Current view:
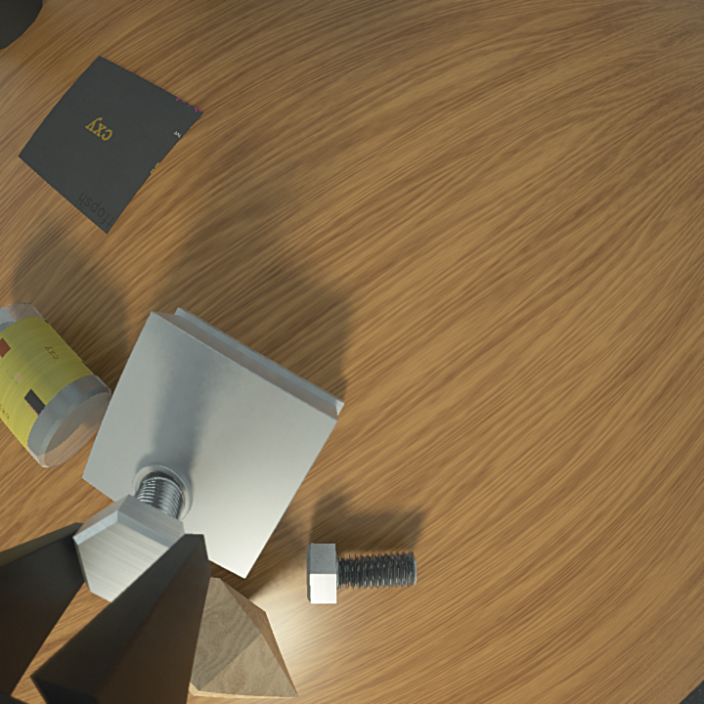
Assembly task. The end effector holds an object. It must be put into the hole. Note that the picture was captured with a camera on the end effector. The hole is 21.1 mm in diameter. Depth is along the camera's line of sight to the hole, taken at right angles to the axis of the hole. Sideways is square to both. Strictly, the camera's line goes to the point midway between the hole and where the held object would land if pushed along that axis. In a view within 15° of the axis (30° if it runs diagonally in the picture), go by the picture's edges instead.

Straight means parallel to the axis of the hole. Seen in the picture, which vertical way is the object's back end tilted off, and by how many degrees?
Down, 8°
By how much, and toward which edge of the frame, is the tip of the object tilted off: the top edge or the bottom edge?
8° toward the top edge
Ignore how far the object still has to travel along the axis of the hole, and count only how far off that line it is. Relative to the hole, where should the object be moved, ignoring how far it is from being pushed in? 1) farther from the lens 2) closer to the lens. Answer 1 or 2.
1
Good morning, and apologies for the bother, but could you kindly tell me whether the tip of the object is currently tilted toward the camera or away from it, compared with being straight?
Away
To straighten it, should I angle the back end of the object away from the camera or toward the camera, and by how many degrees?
Away from the camera, 9 degrees
